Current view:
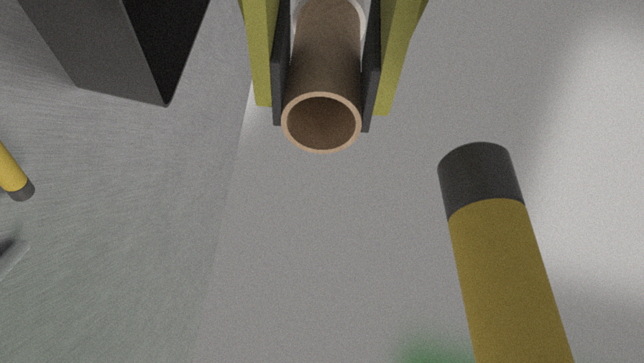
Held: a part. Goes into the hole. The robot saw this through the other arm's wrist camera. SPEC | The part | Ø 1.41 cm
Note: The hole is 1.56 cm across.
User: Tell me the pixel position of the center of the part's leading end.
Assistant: (472,160)
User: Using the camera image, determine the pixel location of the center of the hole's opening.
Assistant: (321,124)
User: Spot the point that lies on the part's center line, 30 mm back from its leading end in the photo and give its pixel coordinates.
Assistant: (509,307)
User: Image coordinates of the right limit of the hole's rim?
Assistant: (355,121)
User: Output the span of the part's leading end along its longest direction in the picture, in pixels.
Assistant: 63 px
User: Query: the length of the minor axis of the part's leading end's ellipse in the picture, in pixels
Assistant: 34 px
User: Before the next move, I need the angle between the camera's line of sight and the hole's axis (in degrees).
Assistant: 41 degrees
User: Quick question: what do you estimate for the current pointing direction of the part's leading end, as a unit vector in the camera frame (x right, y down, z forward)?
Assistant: [-0.03, -0.83, 0.56]
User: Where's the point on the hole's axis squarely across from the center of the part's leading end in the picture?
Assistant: (318,166)
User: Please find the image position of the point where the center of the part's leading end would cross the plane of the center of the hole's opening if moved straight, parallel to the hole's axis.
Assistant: (462,118)
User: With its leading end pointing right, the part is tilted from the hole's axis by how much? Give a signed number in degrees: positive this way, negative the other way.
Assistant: -3
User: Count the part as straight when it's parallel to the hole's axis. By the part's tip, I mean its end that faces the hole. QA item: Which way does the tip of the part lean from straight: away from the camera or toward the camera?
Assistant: The tip leans 9° toward the camera.
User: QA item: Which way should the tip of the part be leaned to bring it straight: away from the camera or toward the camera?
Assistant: The tip should be leaned 9° away from the camera.
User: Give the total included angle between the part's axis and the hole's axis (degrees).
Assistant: 10 degrees
